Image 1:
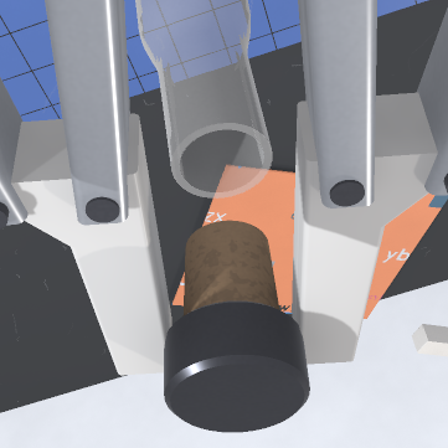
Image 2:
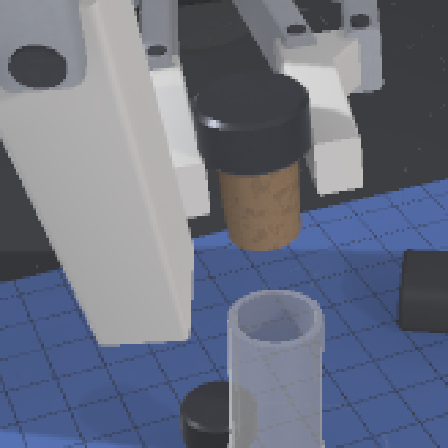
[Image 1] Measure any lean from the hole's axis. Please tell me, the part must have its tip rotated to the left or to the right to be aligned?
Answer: To the left.
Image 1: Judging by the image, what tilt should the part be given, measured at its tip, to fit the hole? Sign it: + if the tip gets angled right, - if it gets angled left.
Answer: -5.0°
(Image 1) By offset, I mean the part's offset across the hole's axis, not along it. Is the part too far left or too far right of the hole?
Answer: left
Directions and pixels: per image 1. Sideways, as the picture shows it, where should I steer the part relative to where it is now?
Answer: Further right
